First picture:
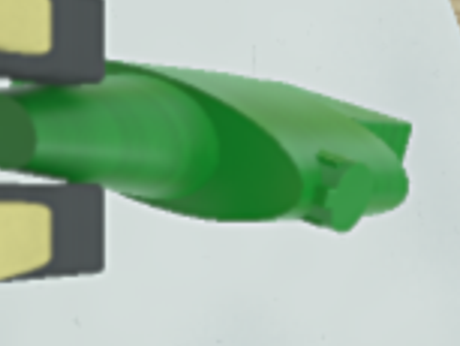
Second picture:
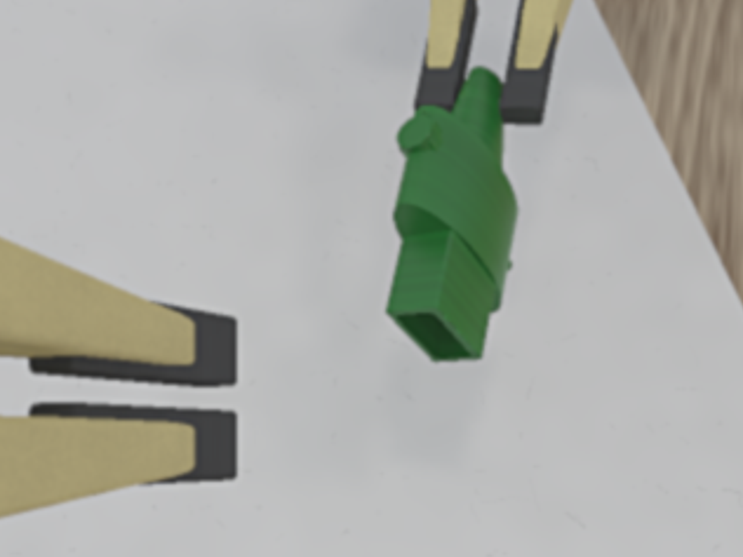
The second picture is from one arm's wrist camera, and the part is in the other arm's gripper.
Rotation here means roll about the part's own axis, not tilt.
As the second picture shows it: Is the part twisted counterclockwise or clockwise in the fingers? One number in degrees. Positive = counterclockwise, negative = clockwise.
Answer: 18
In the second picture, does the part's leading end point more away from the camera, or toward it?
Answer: toward
